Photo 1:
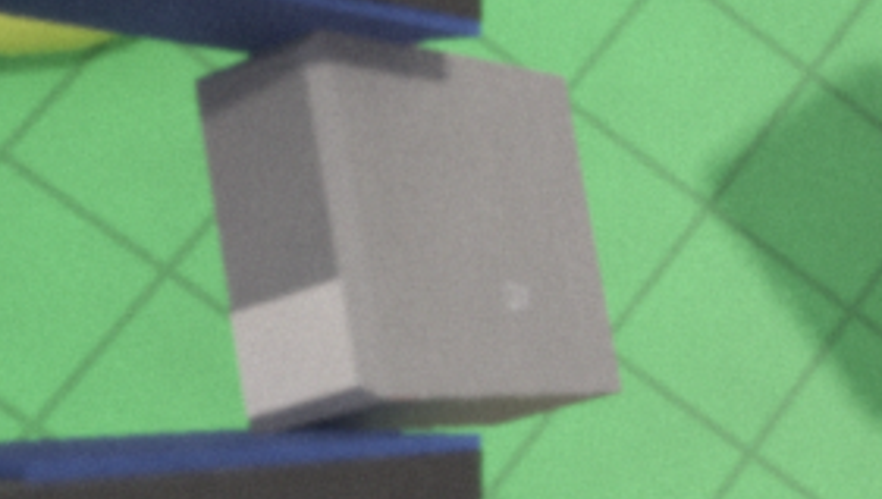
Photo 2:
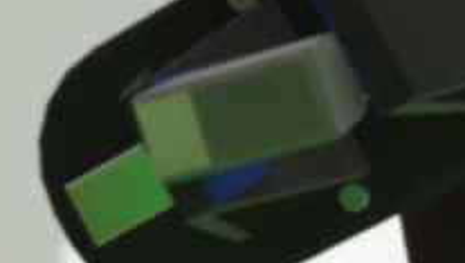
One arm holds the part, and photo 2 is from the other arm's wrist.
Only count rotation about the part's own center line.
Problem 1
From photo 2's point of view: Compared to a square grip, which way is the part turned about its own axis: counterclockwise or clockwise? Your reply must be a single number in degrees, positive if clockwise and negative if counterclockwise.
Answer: 13

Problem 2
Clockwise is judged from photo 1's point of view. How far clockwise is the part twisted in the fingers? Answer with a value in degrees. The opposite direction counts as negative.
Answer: -13
